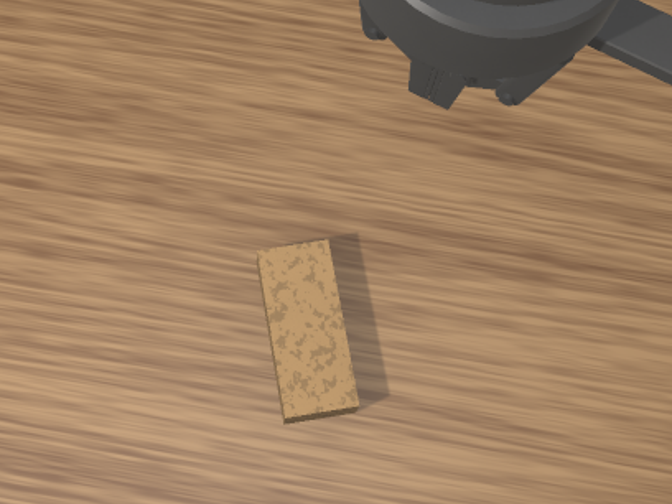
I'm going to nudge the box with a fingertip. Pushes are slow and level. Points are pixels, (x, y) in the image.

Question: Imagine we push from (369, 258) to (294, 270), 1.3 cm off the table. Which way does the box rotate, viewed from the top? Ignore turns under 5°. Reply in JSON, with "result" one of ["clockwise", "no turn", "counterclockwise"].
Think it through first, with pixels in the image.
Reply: In the image, it goes mostly left.
The center of mass is at (306, 331).
The push's line passes above the center of mass.
Pushing left, above the center of mass, turns it counterclockwise.
Answer: {"result": "counterclockwise"}
